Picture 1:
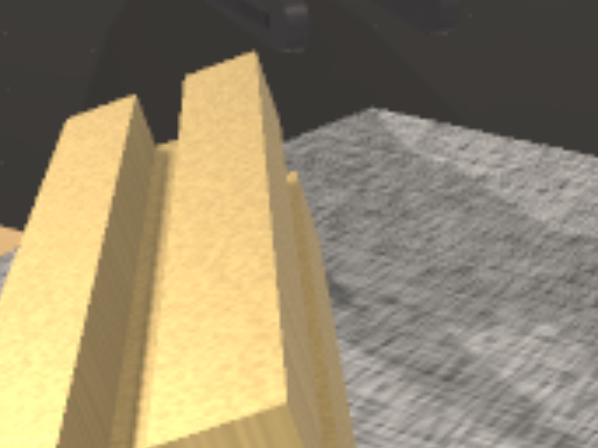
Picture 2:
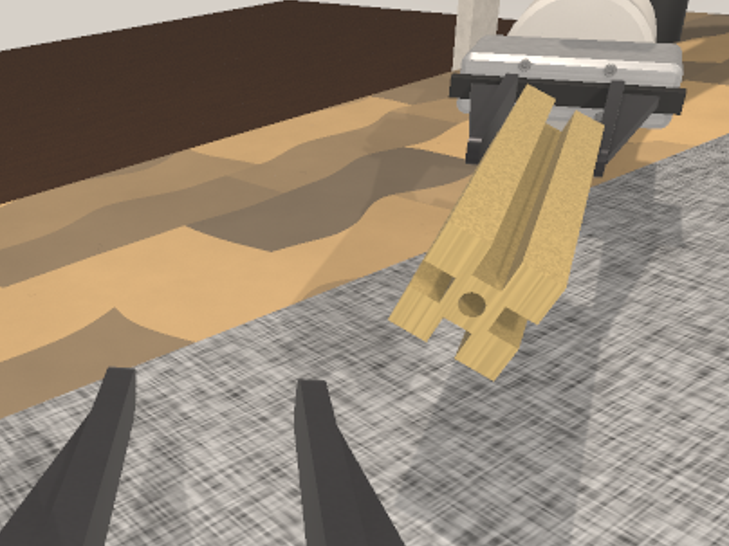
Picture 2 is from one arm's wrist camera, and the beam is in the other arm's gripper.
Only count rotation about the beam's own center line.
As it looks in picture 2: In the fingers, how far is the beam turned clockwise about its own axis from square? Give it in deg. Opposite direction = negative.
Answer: +24

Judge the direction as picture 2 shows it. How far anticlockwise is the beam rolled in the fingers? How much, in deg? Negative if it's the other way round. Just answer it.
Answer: -24
